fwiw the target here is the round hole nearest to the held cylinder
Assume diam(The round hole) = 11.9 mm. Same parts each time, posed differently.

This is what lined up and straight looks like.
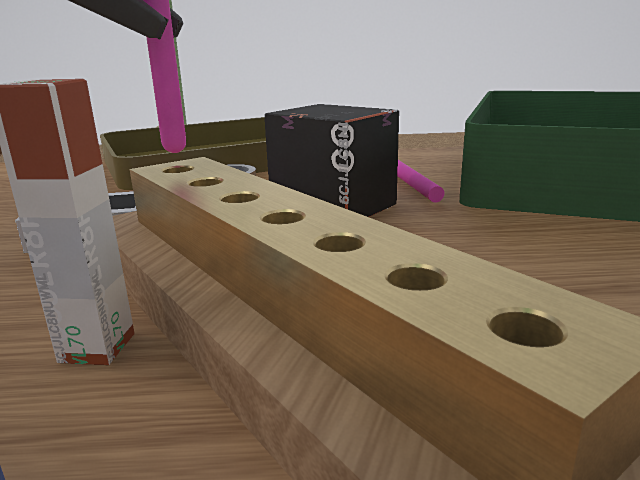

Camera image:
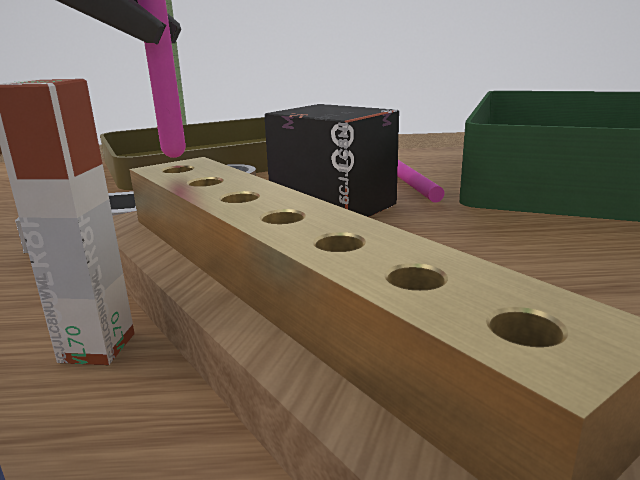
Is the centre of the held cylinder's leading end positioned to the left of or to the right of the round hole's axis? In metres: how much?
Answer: 0.000 m
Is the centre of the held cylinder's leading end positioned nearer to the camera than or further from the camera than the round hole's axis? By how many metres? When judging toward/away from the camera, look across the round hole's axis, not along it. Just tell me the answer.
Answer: 0.000 m
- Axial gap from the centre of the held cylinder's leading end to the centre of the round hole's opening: 0.005 m
